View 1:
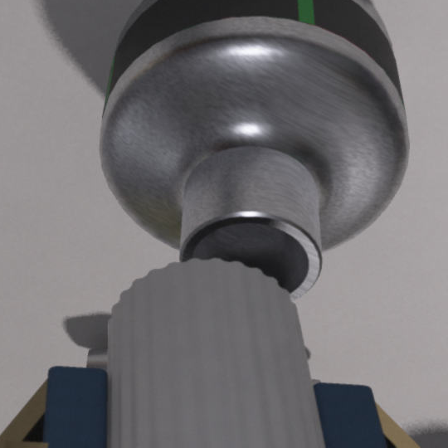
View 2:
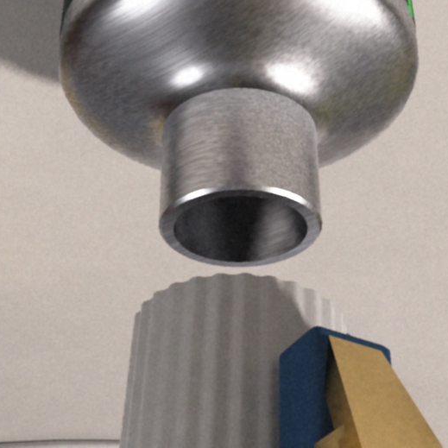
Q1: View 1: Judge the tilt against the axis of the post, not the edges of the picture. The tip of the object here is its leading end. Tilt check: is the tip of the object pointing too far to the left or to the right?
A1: left
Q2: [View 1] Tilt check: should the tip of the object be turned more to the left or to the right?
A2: right
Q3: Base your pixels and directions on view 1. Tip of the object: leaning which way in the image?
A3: Left
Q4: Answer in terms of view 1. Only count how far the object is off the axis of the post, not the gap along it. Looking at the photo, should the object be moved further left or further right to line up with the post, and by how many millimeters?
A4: Further right, 5.3 mm
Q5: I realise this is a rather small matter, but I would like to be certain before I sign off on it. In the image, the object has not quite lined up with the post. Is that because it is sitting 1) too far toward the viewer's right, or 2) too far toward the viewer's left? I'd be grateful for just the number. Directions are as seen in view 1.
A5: 2
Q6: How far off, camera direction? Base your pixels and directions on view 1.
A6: 1.8 mm too far from the camera.
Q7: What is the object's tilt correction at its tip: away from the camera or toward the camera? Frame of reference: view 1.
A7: The tip needs 4° toward the camera.
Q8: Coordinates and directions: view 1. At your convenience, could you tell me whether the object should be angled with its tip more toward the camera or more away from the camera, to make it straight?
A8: Toward
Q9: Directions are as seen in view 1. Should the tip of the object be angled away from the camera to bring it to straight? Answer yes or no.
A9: no
